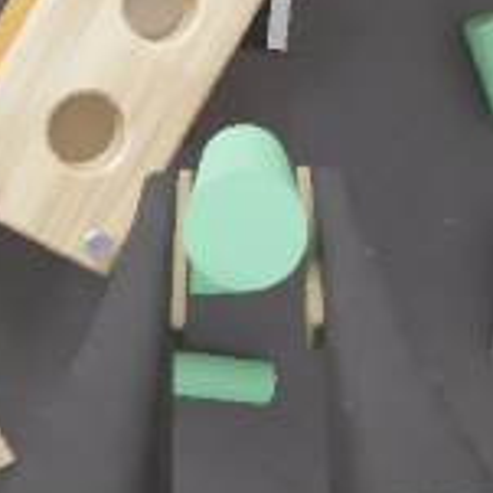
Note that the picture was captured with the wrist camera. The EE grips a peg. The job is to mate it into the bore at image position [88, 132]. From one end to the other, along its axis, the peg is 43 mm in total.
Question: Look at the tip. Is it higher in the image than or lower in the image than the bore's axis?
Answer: lower
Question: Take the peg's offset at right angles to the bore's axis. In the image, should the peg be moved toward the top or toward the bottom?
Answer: Top
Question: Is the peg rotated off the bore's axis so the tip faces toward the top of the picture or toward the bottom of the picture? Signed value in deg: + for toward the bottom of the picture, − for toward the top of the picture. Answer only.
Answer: 0
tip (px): [244, 168]
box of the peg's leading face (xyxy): [201, 125, 287, 210]
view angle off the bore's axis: 12°
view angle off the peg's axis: 10°
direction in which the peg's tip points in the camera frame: [-0.01, -0.12, 0.99]
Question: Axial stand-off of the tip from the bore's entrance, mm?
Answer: Unclear when looking along the axis: probably 25 to 42 mm. A look from the side would help.
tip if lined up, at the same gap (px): [121, 156]
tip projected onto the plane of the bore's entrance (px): [190, 143]
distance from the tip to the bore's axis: 21.3 mm
